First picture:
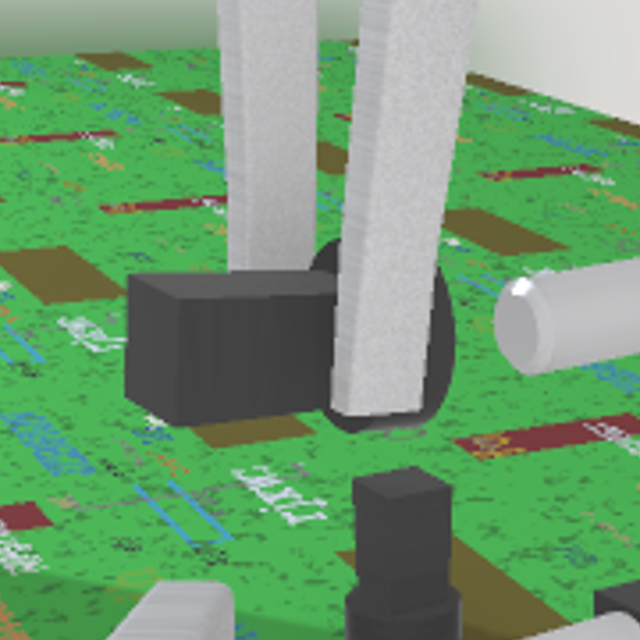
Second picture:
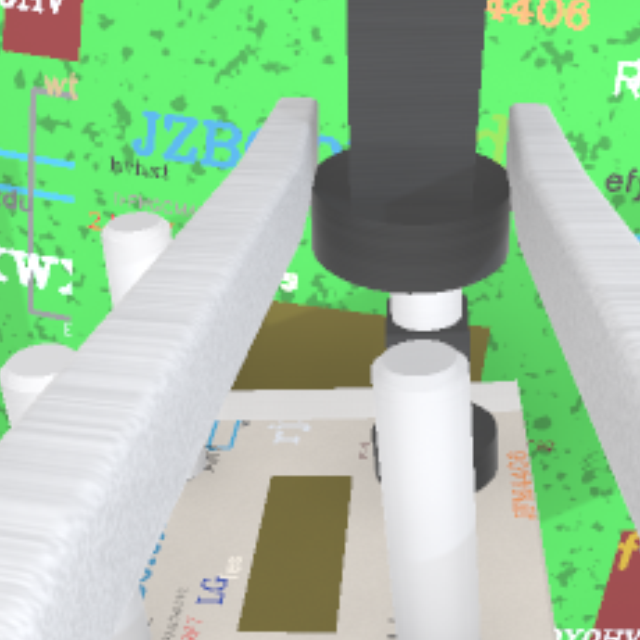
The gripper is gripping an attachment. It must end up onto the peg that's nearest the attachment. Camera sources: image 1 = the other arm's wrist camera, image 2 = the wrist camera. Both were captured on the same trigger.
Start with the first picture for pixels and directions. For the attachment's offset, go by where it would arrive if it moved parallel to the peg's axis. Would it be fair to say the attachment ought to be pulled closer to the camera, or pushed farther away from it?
pushed
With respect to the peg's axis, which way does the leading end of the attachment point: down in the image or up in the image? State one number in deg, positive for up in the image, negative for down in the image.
-5.7
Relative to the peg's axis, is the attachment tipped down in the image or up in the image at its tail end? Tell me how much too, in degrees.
5.7° up
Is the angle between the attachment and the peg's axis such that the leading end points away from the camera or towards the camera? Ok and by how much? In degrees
3.1° towards
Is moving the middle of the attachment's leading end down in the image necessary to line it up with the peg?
yes
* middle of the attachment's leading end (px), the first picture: (407, 331)
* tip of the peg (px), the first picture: (515, 328)
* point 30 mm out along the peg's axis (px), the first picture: (331, 364)
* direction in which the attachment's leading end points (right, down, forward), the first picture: [0.82, -0.08, 0.57]
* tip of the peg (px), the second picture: (419, 357)
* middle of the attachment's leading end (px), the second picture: (410, 245)
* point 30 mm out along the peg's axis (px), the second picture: (405, 152)
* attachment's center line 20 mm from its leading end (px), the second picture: (413, 100)
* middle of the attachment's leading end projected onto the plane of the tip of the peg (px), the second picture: (418, 366)
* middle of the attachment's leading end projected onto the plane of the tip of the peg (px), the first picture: (516, 311)
